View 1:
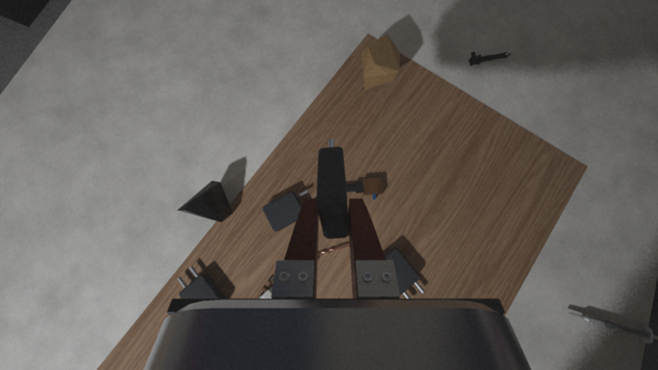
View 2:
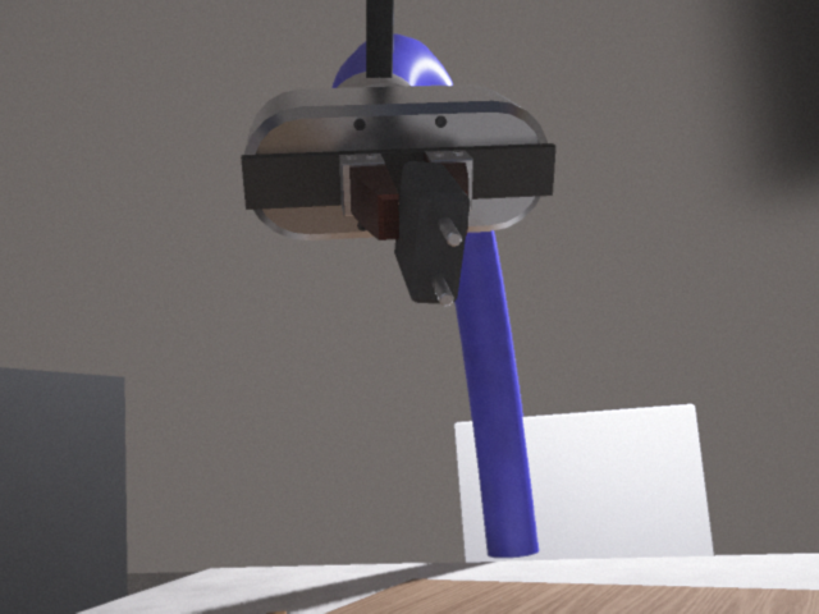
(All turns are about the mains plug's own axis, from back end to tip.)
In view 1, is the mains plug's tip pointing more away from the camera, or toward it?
away

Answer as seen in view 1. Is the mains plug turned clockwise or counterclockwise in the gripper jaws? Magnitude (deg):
6° counterclockwise

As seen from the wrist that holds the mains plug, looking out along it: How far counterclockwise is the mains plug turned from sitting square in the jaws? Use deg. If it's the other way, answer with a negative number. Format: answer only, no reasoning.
6
